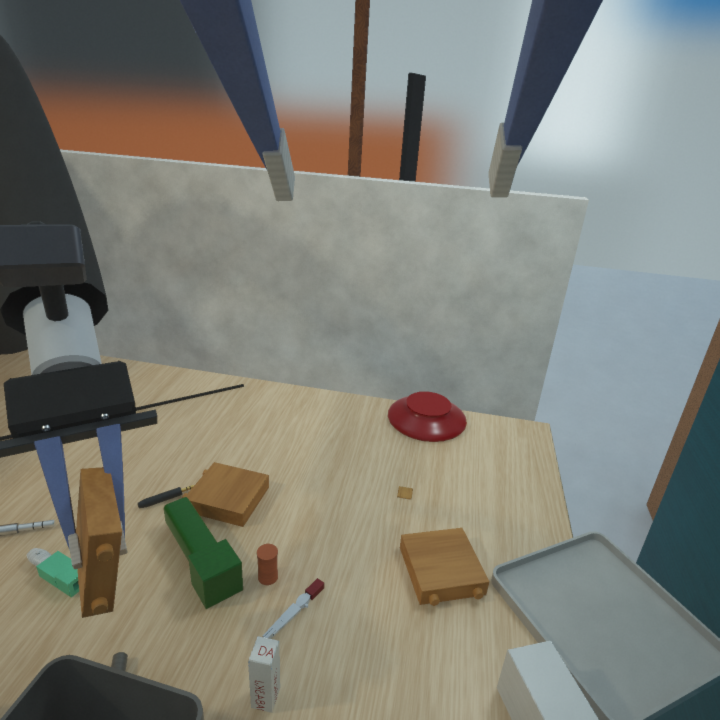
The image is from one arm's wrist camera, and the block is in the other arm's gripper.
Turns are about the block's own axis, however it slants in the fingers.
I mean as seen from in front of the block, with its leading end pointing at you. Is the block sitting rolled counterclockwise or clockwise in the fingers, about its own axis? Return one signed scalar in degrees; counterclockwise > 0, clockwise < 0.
-12
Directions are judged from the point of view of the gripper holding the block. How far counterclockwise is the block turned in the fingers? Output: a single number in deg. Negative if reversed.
+12
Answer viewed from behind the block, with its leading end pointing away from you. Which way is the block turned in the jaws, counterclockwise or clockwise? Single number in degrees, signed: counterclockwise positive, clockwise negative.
+12
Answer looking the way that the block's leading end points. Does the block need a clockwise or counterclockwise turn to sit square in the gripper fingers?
clockwise
